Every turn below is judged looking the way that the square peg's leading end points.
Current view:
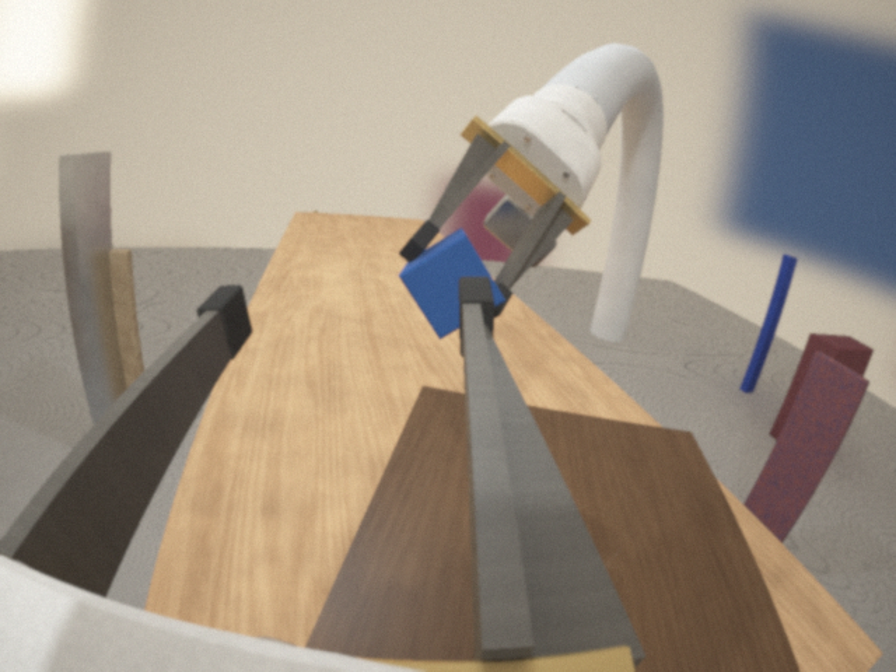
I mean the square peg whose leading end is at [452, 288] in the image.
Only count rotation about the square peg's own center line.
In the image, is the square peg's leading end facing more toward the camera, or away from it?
toward
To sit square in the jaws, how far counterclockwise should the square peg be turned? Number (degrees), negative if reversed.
-18
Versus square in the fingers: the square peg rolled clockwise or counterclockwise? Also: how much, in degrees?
18 degrees counterclockwise
